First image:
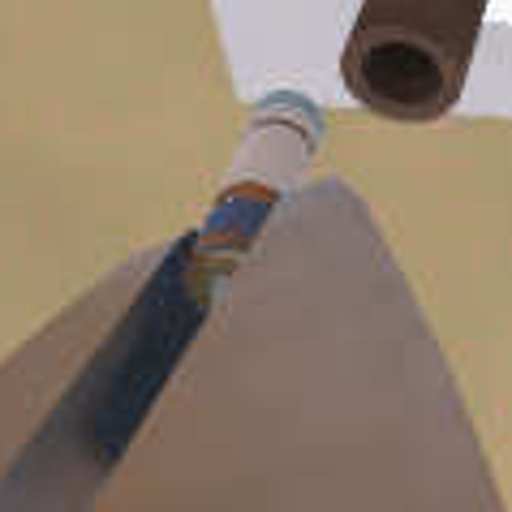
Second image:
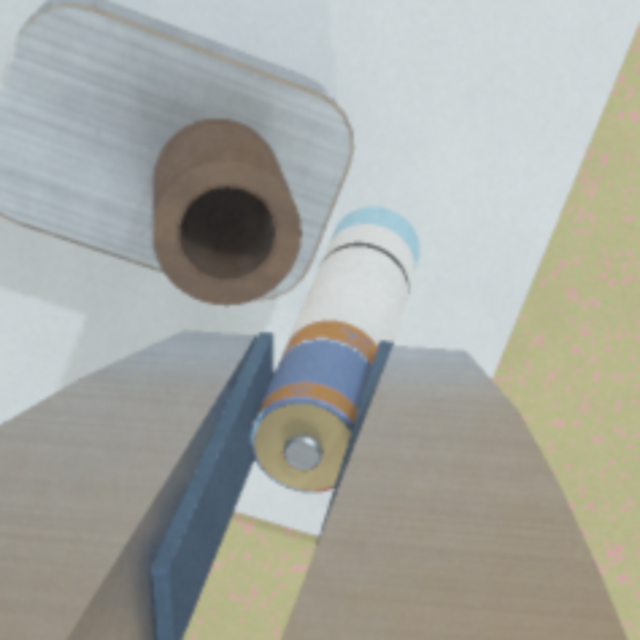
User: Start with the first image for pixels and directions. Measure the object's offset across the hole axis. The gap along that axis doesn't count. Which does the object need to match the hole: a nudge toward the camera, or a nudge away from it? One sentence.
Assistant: It needs a nudge toward the camera.
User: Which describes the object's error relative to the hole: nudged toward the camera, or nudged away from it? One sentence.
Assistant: It's nudged away from the camera.
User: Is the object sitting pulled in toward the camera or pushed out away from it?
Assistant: Pushed out away from the camera, 12 mm.
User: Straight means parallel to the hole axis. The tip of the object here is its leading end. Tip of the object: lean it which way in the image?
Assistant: Right
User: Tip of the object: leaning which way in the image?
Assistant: Left
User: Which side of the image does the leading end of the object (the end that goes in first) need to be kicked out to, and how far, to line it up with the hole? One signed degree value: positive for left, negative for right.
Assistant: -2°
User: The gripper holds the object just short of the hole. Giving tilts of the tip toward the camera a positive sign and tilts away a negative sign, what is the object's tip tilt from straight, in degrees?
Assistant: -20°
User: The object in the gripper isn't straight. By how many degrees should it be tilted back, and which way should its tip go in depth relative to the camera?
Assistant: 20°, tip toward the camera
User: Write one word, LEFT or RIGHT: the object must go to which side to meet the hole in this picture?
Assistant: RIGHT
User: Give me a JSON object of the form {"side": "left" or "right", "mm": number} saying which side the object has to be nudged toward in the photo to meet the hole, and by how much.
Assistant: {"side": "right", "mm": 12}
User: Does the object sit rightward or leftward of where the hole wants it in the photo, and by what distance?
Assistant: Leftward, 12 mm
